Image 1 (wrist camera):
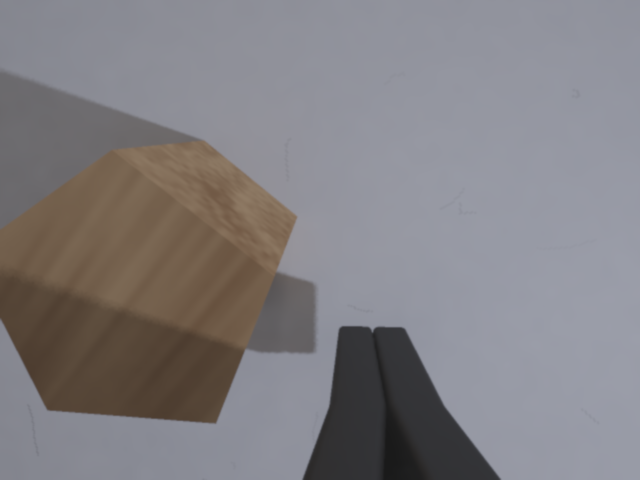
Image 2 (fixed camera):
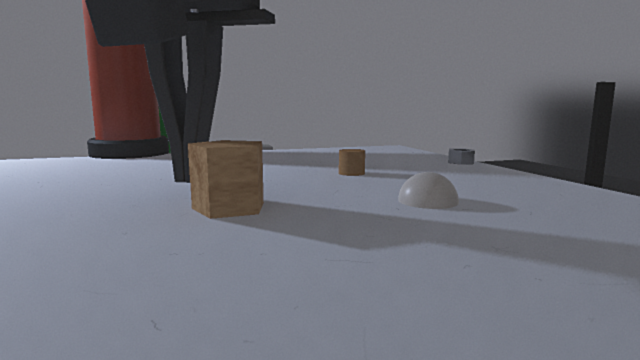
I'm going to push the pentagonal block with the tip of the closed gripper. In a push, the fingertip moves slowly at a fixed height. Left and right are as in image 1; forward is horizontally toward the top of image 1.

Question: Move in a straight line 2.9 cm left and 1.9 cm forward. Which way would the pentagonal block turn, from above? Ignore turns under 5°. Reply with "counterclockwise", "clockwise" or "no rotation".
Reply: no rotation

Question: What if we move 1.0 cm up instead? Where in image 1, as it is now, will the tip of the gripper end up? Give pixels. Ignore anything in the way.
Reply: (374, 390)
